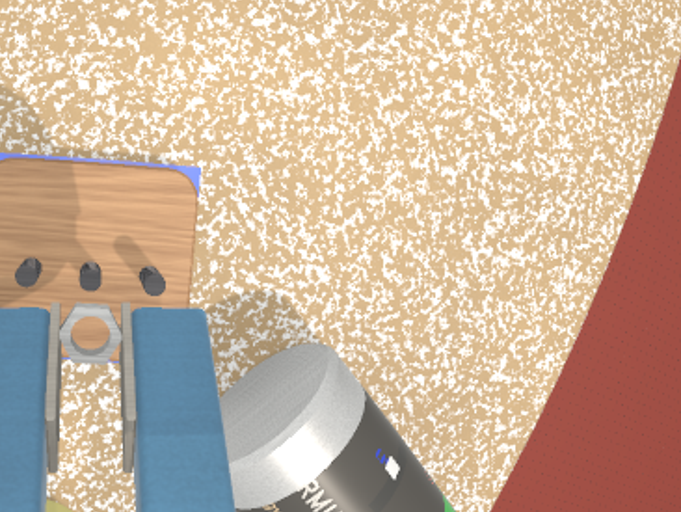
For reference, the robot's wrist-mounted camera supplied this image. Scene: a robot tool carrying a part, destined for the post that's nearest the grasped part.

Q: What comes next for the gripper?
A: It's lined up and straight, so slide it straight on.

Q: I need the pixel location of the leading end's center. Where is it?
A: (90, 330)

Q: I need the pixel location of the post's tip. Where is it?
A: (90, 280)

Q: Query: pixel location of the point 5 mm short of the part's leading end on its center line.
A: (90, 336)

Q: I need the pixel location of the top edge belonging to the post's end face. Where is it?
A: (90, 269)

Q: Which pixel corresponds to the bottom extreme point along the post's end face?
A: (90, 291)

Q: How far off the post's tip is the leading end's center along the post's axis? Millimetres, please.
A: Unclear when looking along the axis: about 58 to 79 mm. A look from the side would settle it.

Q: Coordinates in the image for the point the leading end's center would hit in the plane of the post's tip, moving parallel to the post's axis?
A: (90, 281)

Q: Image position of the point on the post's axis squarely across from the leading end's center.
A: (90, 329)
